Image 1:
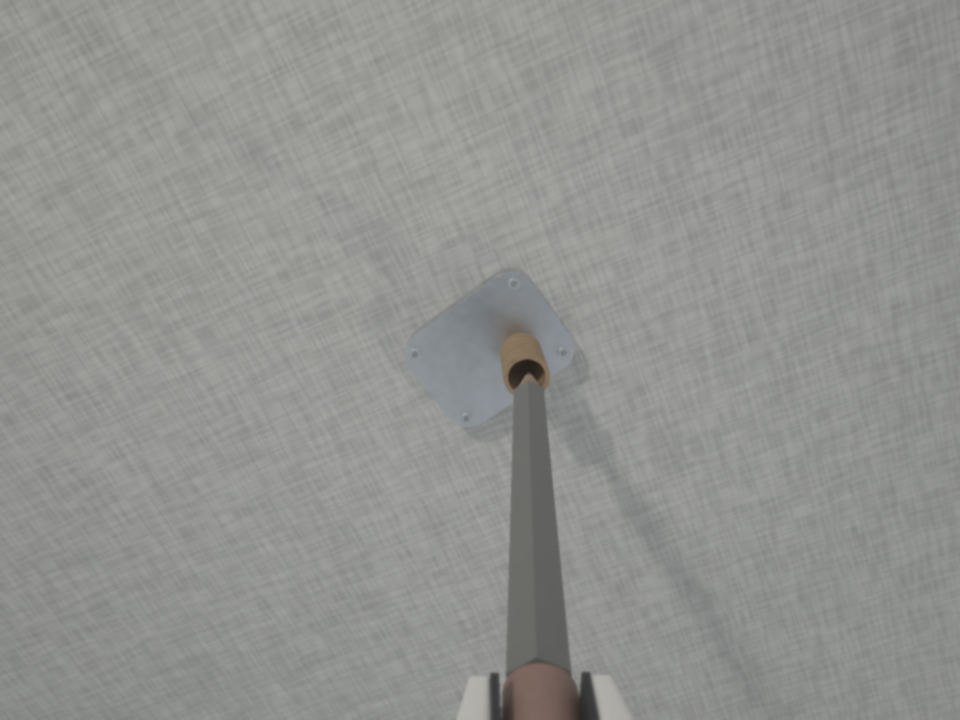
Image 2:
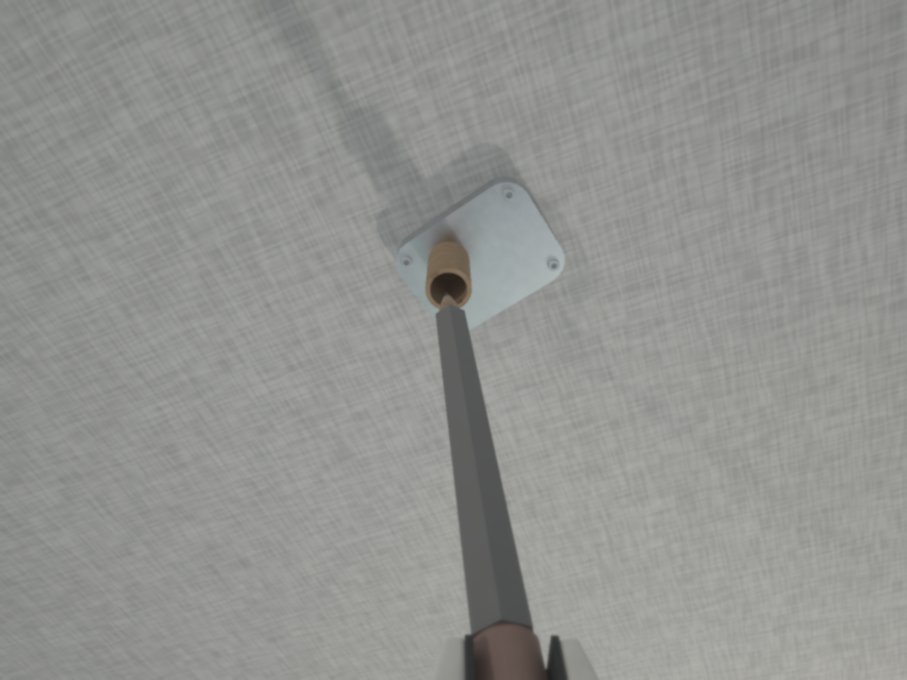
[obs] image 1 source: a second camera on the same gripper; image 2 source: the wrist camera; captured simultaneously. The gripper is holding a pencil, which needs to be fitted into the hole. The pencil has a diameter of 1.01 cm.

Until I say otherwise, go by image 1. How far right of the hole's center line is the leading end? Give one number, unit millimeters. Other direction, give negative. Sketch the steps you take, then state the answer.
Leading end at [528, 373], hole at [526, 377]
Gap along the axis ≈ 0.2 mm
Pushed straight in, it lands at [528, 373]
Its miss has a component of 2.8 px right
Scale that way ≈ 3.09 px/mm
Offset = 2.8 / 3.09 = 0.9 mm
Answer: 0.9
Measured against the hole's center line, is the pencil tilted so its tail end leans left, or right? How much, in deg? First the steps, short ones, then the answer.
Leading end at [528, 373]
50 mm back along its center line: [531, 443]
If it were straight, that would be at [546, 442]
The difference has a component of 14.7 px left
At about 4.07 px/mm, that's 14.7 / 4.07 = 3.6 mm
Its tail end leans asin(3.6 / 50) = 4° that way, so its leading end points right
Answer: left, 4°
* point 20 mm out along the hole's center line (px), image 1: [532, 400]
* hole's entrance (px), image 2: [448, 289]
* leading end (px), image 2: [446, 293]
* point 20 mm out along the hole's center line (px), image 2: [448, 317]
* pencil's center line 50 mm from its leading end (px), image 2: [459, 373]
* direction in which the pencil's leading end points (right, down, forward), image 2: [-0.08, -0.47, 0.88]
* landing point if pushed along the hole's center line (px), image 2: [446, 293]
